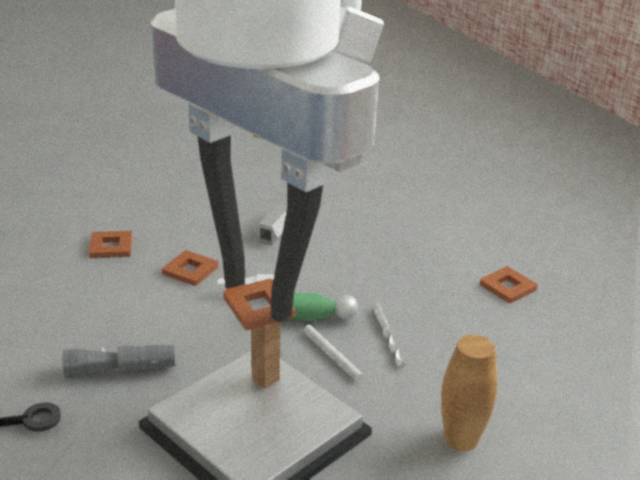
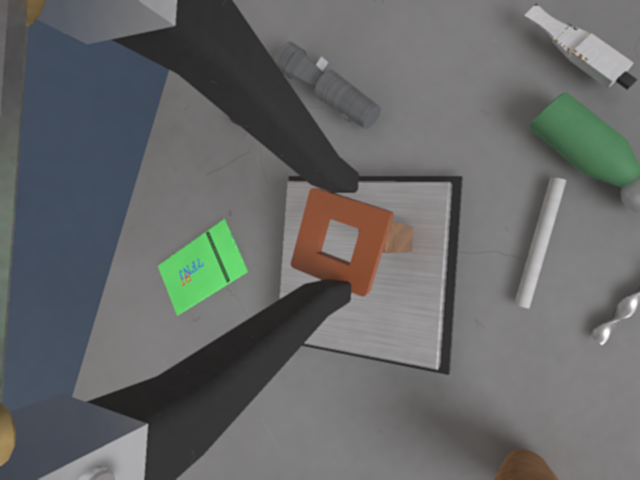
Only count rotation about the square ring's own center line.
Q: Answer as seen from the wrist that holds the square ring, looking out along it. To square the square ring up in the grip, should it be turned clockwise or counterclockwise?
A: counterclockwise

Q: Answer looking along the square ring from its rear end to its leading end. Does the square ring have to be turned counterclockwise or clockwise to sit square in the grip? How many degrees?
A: counterclockwise, 15 degrees

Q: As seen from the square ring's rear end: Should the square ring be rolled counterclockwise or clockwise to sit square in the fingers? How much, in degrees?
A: counterclockwise, 15 degrees

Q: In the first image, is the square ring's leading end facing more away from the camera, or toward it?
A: away
